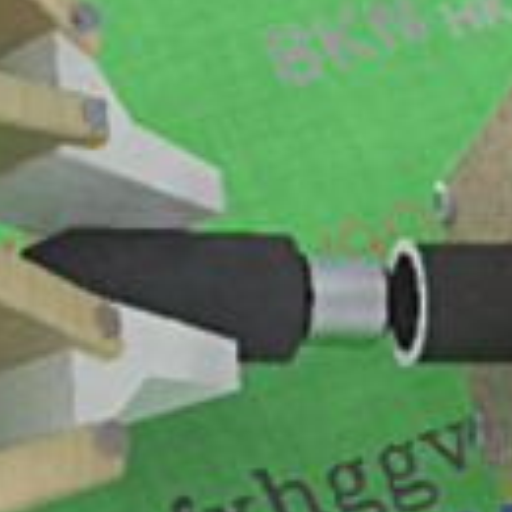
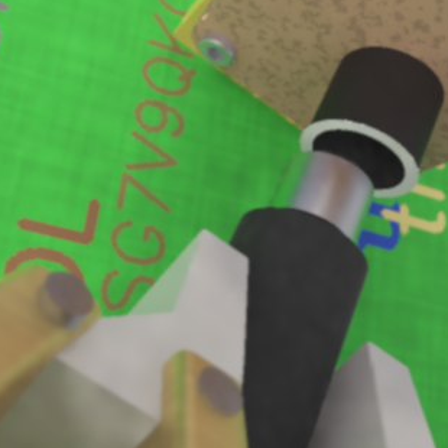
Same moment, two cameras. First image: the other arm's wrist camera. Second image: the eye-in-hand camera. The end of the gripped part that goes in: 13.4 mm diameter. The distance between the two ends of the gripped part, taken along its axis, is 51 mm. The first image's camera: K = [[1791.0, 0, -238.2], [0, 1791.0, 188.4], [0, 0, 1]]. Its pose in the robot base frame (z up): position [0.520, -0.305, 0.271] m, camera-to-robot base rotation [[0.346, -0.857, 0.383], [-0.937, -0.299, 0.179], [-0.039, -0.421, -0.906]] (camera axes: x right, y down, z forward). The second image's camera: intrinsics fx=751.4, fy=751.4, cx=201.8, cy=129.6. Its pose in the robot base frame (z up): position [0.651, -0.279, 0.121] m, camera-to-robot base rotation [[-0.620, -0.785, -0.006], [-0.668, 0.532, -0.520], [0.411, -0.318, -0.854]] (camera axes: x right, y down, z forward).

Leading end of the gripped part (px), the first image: [384, 301]
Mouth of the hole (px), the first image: [404, 302]
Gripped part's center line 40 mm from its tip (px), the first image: [101, 293]
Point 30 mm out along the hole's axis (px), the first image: [187, 300]
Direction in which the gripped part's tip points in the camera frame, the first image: [1.00, 0.03, 0.01]
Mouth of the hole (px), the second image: [357, 160]
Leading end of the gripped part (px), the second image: [333, 170]
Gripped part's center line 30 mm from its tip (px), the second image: [259, 352]
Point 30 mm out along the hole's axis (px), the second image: [279, 345]
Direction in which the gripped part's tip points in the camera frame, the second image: [0.41, -0.74, 0.54]
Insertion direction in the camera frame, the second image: [0.43, -0.76, 0.49]
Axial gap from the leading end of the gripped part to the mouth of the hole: 1.8 mm
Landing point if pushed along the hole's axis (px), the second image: [337, 161]
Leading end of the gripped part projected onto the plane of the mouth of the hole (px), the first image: [397, 301]
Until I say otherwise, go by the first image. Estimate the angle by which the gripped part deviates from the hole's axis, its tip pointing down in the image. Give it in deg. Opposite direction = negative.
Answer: 1
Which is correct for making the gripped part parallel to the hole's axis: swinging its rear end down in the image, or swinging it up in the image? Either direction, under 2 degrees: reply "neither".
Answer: neither
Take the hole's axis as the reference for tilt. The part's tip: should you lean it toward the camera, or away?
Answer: toward
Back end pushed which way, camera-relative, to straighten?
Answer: Away from the camera.
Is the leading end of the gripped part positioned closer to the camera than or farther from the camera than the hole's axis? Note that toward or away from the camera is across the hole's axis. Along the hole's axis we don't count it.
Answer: Farther
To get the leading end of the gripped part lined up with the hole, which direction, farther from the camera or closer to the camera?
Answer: Closer
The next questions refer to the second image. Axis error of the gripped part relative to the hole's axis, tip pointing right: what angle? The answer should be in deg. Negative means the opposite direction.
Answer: -1
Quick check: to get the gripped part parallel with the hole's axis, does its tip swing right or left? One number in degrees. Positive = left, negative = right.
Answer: -1
